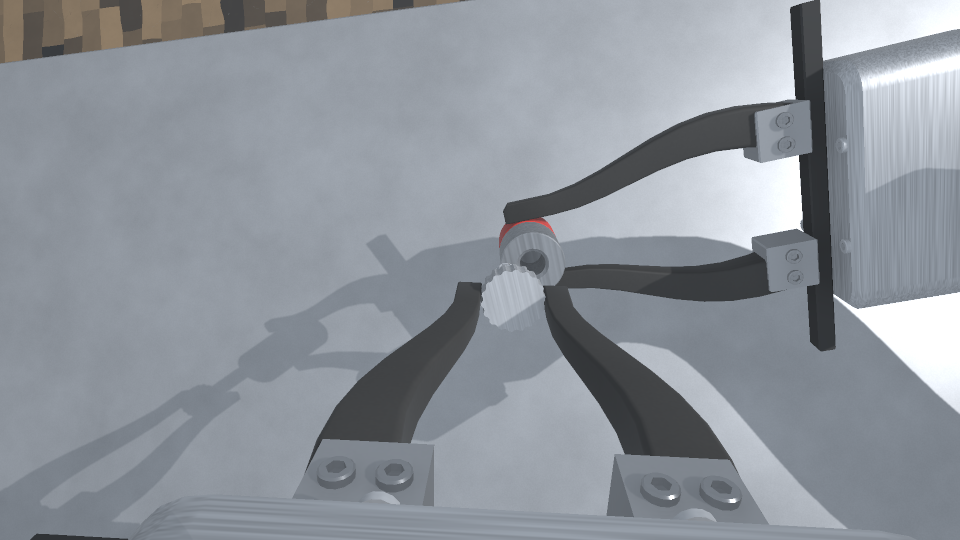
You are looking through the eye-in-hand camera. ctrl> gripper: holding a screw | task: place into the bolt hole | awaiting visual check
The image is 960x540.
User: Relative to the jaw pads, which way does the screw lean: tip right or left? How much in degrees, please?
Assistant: 4° left
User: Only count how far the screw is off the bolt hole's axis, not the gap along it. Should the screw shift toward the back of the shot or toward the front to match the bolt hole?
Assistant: Toward the front
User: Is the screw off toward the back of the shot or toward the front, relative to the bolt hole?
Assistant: Toward the back
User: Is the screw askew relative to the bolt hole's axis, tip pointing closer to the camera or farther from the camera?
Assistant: Farther
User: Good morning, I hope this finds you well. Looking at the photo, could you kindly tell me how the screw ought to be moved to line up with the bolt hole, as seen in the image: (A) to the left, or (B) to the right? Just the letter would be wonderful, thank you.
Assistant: B
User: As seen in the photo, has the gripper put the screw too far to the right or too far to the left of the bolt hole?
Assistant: It has put it too far to the left.
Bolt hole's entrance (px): [532, 264]
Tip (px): [505, 273]
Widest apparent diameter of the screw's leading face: 22 px
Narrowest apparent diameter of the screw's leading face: 21 px
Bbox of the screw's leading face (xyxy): [494, 262, 516, 283]
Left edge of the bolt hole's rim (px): [520, 266]
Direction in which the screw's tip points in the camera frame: [-0.03, -0.27, 0.96]
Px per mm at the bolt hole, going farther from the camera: 2.7
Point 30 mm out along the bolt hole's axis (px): [540, 293]
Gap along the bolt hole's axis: 0.0004 m
